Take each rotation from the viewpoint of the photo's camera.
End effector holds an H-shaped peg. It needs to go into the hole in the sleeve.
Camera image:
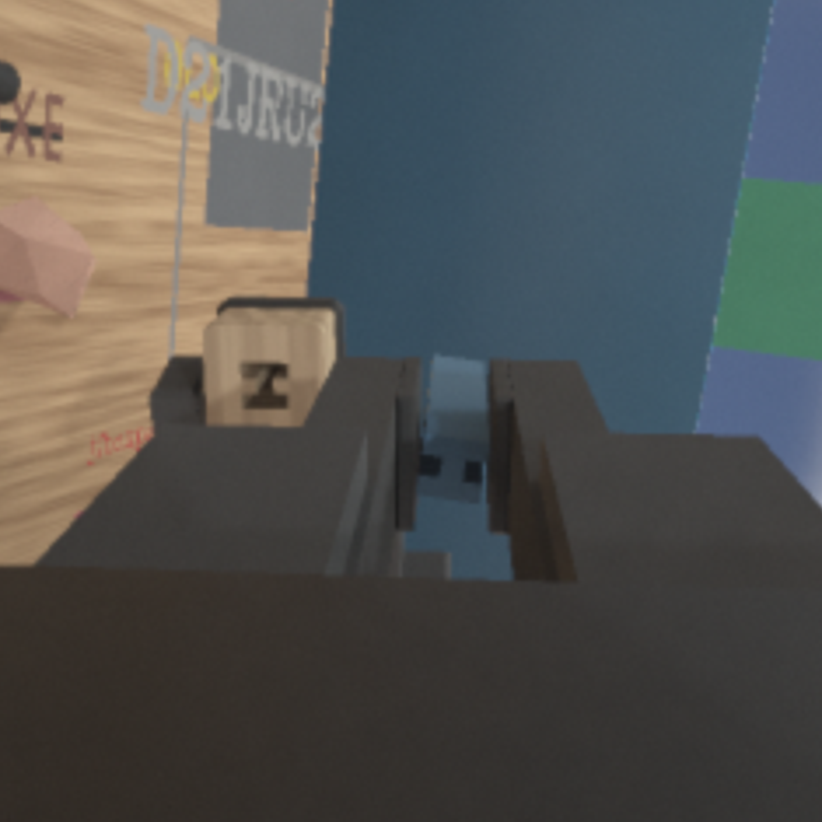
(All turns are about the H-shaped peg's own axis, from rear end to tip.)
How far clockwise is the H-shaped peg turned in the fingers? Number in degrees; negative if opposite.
+8
